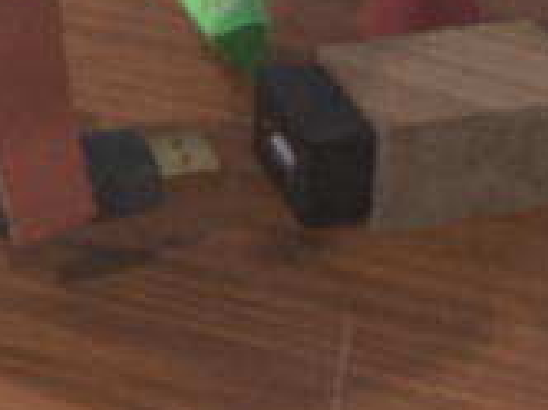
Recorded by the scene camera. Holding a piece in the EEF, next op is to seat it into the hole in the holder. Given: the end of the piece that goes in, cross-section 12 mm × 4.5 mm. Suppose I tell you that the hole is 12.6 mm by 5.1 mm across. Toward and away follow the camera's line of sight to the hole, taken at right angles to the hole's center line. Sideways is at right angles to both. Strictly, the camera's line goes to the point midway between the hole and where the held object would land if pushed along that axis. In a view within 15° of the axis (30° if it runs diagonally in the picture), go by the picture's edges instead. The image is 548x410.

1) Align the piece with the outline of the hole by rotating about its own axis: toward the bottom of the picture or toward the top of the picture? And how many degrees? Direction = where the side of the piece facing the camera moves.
0°
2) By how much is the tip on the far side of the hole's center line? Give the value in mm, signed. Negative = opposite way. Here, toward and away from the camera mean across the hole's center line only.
-8.1
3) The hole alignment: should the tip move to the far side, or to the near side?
Far side
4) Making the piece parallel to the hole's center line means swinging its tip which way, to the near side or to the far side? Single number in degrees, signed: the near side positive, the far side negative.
0
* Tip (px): (209, 158)
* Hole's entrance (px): (279, 148)
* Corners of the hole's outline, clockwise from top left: (267, 119), (292, 154), (291, 178), (266, 141)
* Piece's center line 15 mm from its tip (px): (133, 170)
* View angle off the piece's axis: 71°
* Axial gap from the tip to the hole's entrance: 17.1 mm
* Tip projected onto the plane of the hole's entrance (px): (293, 145)
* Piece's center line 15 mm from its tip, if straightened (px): (133, 169)
